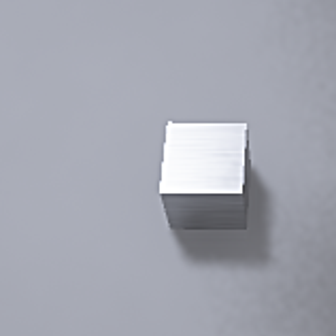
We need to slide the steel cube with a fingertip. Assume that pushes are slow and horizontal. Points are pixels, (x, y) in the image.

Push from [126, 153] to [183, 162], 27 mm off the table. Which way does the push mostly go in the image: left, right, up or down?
right

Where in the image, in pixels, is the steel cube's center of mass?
[207, 176]

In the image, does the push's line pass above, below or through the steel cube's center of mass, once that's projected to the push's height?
Through it

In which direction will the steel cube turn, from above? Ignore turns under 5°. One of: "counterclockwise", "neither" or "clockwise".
neither
